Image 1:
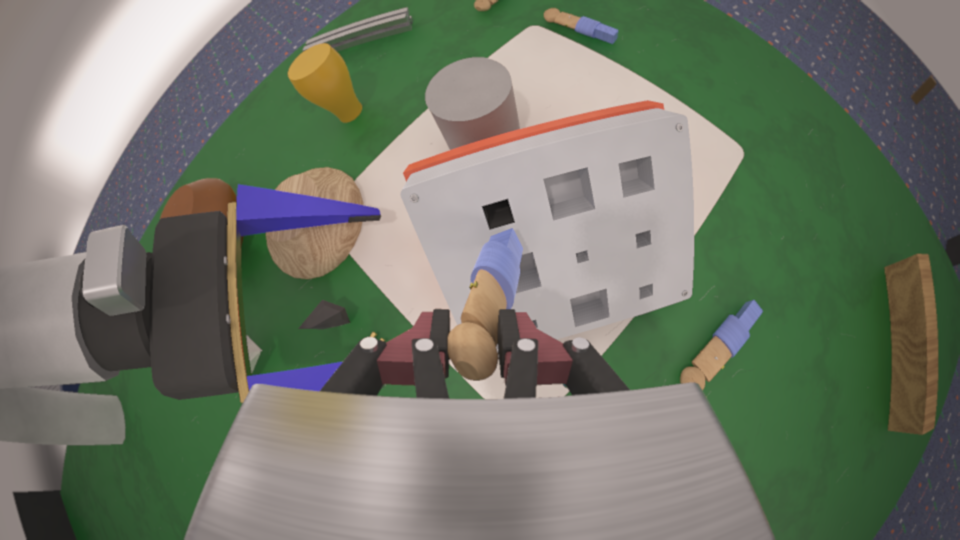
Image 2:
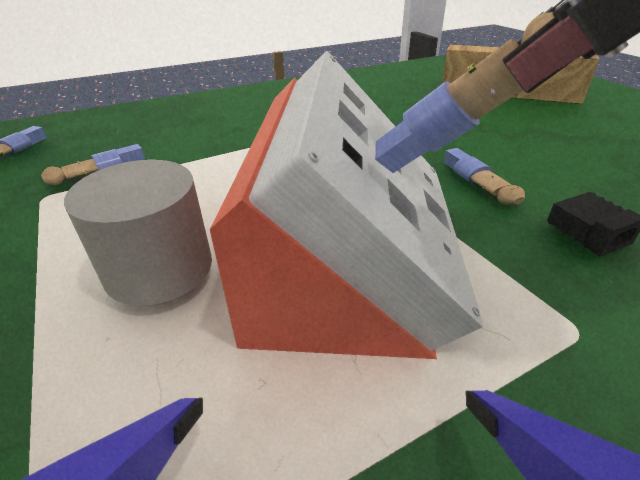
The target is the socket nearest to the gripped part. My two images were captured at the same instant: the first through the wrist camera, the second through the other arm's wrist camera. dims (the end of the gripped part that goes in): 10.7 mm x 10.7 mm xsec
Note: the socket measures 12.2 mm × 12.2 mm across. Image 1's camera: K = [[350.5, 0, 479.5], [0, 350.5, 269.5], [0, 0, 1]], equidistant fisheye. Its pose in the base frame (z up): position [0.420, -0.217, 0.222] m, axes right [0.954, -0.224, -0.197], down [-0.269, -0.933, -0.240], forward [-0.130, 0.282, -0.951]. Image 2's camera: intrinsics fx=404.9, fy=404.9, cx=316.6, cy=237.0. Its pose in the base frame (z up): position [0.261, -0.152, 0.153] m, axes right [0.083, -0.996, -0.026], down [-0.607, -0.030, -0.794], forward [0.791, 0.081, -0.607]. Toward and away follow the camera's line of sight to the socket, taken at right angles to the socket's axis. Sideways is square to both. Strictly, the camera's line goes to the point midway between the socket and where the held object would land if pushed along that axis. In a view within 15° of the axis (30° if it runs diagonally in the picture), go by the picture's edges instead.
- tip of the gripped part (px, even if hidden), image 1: [507, 241]
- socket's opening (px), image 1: [498, 214]
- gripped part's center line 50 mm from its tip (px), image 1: [485, 314]
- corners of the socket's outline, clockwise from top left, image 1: [481, 206], [508, 198], [515, 222], [489, 230]
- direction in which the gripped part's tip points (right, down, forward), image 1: [0.21, -0.53, 0.82]
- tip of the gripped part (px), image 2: [383, 157]
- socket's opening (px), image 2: [352, 153]
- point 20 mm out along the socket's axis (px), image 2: [391, 121]
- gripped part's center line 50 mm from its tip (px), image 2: [497, 79]
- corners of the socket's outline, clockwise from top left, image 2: [343, 137], [362, 156], [362, 170], [342, 149]
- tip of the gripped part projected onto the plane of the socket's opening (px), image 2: [369, 169]
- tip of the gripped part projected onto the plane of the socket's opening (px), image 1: [505, 233]
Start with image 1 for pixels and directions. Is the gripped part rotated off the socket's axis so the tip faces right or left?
right
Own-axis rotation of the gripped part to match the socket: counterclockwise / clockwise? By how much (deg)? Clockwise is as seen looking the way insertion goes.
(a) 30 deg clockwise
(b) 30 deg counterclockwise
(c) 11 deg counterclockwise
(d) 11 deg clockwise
d
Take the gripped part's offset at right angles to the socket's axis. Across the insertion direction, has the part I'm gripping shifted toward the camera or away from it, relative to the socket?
It has shifted away from the camera.
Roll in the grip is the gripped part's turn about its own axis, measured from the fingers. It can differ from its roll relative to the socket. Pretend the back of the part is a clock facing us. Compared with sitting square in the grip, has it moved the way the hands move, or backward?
It has moved backward, 30°.
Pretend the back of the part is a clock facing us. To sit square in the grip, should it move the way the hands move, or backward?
It should move the way the hands move, 30°.
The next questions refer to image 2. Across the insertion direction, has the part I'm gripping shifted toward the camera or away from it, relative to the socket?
It has shifted away from the camera.
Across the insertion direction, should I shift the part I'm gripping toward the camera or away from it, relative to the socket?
I should shift it toward the camera.
